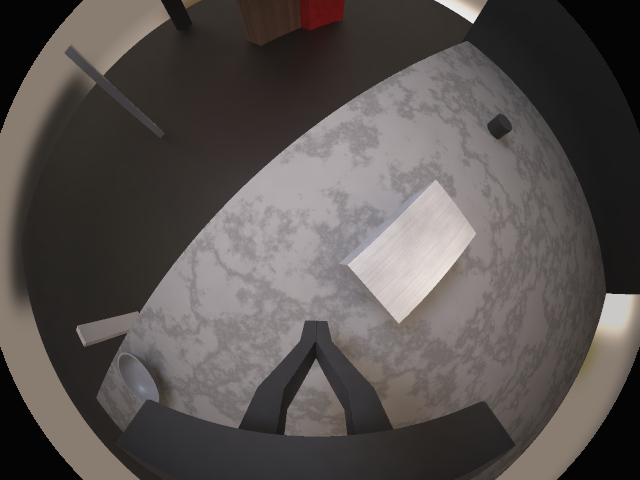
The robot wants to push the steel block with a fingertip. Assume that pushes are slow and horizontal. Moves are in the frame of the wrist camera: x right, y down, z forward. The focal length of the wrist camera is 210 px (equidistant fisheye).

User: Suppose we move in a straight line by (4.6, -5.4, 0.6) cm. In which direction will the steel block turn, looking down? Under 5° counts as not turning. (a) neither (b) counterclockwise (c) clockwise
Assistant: c

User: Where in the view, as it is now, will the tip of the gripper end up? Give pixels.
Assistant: (376, 258)
